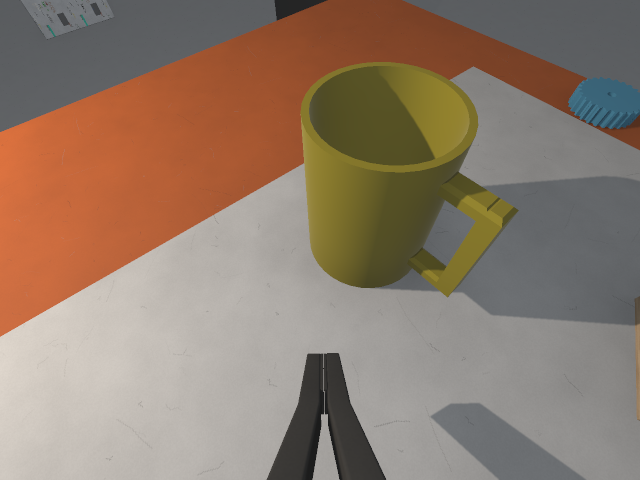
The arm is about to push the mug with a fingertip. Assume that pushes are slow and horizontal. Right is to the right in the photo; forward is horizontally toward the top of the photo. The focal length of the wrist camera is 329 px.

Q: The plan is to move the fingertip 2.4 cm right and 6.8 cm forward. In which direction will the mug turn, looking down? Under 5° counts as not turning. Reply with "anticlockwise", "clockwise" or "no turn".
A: no turn

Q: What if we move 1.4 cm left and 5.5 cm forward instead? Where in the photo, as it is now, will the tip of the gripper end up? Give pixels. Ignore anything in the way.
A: (294, 250)

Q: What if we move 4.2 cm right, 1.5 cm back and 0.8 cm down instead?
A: (427, 408)

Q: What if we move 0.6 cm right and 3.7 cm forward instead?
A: (335, 283)

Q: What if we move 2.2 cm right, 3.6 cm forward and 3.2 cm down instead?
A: (362, 309)

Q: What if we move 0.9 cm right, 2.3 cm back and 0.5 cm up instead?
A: (348, 429)

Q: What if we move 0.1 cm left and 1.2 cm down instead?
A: (320, 371)

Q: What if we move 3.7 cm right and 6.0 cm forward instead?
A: (395, 241)

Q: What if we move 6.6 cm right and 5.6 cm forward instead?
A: (454, 247)
